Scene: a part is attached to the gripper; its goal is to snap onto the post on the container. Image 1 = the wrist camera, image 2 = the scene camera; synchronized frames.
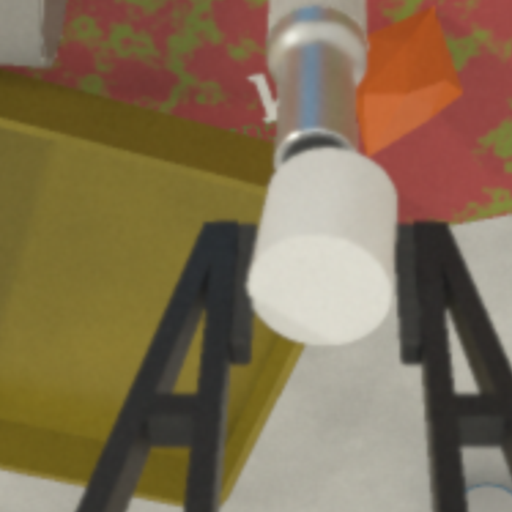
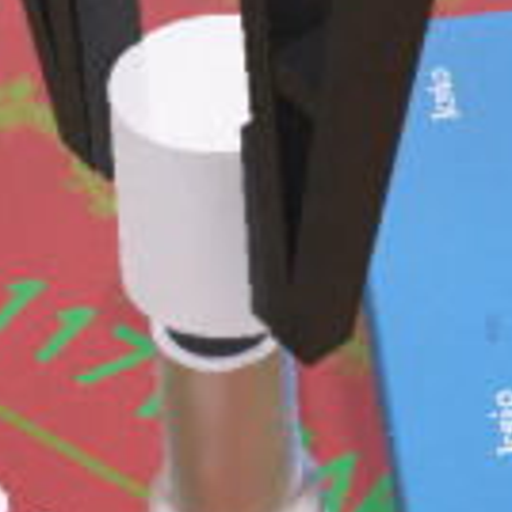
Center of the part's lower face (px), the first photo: [332, 200]
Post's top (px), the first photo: [316, 162]
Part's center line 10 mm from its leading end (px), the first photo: [325, 250]
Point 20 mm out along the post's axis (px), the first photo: [315, 272]
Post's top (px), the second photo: [220, 313]
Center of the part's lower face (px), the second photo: [231, 265]
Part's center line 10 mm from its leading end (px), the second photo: [226, 161]
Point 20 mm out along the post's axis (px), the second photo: [205, 131]
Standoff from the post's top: 7 mm
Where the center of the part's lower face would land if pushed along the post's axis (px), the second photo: [236, 329]
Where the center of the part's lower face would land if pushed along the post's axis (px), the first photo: [332, 163]
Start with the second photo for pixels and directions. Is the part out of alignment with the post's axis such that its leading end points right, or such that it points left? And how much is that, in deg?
1 degree left
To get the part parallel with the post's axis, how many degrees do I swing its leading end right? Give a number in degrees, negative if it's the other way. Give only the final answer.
+1
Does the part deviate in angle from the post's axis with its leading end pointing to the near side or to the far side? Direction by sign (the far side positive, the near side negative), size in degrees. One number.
-7
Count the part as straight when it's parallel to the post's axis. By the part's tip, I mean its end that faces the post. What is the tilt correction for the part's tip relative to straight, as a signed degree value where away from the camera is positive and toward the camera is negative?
+7°
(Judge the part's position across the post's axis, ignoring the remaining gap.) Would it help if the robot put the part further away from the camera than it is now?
Yes
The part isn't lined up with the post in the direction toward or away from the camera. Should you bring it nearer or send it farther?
Farther
